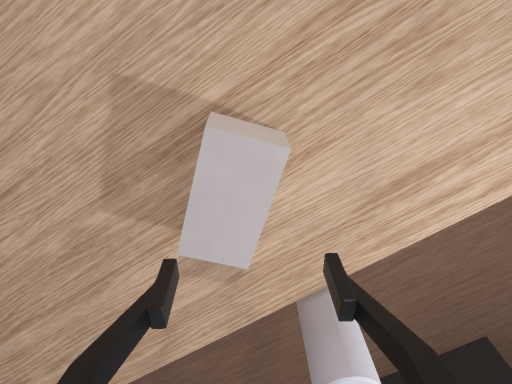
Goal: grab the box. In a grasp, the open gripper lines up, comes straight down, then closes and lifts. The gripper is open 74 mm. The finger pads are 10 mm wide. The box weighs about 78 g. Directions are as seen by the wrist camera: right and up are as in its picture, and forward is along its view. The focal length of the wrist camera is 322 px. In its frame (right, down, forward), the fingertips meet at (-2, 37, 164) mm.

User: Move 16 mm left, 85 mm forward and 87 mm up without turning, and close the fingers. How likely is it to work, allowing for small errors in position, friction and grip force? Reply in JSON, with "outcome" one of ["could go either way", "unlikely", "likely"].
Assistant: {"outcome": "unlikely"}

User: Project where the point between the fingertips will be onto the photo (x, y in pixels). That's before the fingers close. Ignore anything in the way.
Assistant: (232, 127)

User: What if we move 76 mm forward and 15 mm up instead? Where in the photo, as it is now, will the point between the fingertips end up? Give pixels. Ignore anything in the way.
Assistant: (252, 222)
